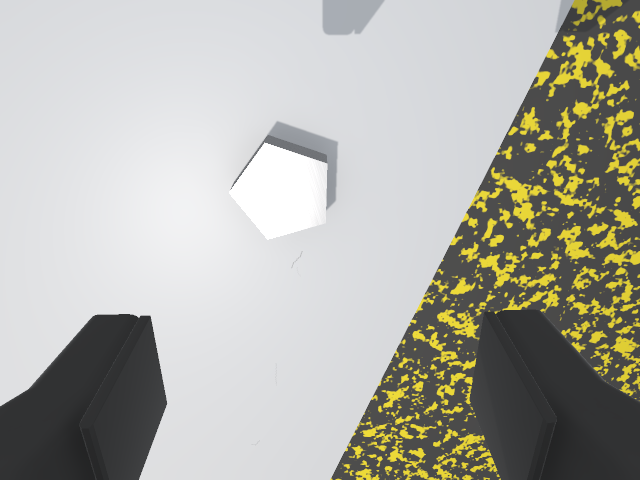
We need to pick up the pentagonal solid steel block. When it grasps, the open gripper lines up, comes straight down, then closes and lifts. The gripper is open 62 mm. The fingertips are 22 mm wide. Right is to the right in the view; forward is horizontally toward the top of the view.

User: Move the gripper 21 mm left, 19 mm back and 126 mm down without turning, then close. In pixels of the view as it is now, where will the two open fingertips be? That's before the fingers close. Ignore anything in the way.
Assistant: [199, 208] and [338, 207]

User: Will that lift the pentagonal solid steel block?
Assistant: Yes

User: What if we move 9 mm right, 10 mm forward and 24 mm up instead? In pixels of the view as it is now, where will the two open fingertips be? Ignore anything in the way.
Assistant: [161, 416] and [597, 411]

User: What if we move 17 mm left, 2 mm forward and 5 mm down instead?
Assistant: [82, 336] and [387, 333]

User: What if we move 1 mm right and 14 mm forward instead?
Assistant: [151, 297] and [489, 294]

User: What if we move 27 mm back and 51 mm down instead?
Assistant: [220, 321] and [416, 319]

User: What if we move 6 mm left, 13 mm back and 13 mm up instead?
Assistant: [117, 464] and [453, 460]

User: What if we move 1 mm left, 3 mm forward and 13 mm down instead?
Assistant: [172, 311] and [457, 308]

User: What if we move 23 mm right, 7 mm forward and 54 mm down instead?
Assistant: [289, 218] and [501, 216]

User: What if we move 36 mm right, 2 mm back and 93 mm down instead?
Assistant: [330, 200] and [496, 198]
